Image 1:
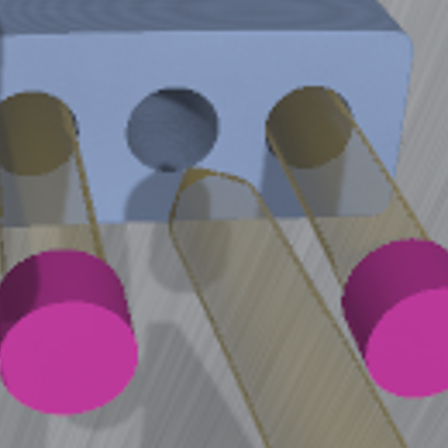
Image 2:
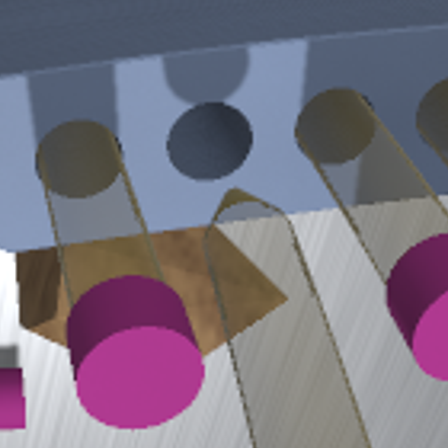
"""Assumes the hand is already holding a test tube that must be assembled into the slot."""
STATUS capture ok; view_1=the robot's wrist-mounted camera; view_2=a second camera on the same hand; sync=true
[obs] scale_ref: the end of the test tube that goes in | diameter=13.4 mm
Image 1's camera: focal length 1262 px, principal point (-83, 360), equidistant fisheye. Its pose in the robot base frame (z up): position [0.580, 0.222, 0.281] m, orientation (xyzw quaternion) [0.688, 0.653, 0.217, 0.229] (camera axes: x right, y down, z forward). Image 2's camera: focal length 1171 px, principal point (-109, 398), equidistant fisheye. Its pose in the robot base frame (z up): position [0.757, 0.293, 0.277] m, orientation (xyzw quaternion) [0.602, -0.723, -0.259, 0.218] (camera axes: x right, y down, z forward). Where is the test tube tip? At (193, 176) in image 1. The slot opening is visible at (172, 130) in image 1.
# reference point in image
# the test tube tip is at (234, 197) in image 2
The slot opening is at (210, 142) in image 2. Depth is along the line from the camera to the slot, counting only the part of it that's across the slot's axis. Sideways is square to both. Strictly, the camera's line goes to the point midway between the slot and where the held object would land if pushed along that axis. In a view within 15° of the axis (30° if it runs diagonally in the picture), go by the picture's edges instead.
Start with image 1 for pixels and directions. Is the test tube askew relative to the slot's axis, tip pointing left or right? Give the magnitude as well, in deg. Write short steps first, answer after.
Tip at (193, 176)
50 mm back along its center line: (306, 391)
If it were straight, that would be at (275, 399)
The difference has a component of 32.5 px right
At about 9.11 px/mm, that's 32.5 / 9.11 = 3.6 mm
Its tail end leans asin(3.6 / 50) = 4° that way, so its tip points left
Final answer: 4 deg left
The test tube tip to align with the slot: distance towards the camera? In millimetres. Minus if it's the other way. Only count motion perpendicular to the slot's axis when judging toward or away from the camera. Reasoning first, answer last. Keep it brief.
Image 1: tip at (193, 176), slot at (172, 130)
Image 2: tip at (234, 197), slot at (210, 142)
Let g be the gap along the axis, d the offset away from image 1's camera, and s the offset to the right in image 1
s ≈ 0.4 mm
In image 1 it looks 7.1 mm out along the axis: 0.48 g + 0.88 d = 7.1
In image 2 it looks 9.0 mm out along the axis: 0.51 g - 0.86 d + 0.01 s = 9.0
Solving: g = 16.3 mm, d = -0.8 mm
Final answer: -0.8
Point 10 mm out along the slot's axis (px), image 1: (184, 160)
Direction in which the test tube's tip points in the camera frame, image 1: [-0.07, -0.58, 0.81]
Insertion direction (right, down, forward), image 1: [0.00, -0.60, 0.80]
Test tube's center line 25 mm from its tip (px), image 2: (265, 294)
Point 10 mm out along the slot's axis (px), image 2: (224, 171)
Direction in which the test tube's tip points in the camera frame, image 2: [0.06, -0.66, 0.75]
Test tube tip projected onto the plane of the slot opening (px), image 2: (209, 147)
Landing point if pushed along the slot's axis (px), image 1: (173, 125)
